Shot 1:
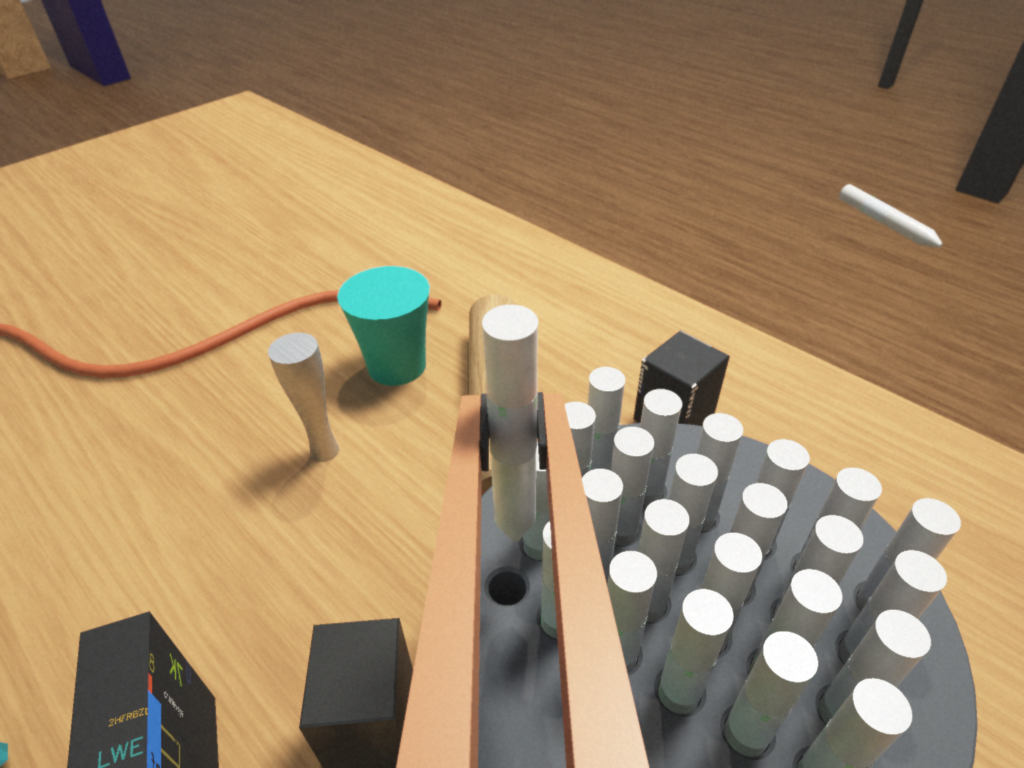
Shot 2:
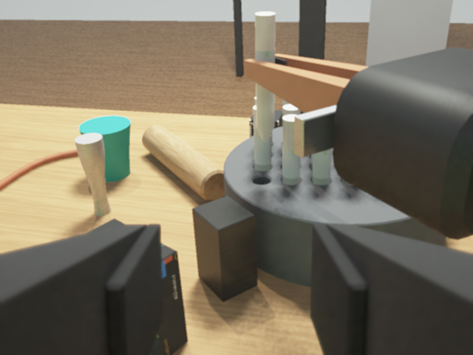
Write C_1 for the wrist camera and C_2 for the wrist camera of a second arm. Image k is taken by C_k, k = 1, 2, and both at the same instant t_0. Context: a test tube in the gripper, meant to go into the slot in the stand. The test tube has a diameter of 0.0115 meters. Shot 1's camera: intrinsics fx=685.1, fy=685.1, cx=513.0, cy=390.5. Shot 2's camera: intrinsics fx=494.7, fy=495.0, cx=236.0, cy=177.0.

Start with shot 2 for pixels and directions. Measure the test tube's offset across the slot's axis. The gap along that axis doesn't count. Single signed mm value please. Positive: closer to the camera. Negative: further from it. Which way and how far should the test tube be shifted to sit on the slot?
1.2
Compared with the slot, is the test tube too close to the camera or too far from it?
Too far
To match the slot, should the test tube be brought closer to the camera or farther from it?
Closer
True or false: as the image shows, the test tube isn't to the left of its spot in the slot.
True
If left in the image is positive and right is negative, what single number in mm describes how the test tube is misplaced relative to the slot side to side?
-2.8 mm
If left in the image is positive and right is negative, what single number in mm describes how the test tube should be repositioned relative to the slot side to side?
+2.8 mm
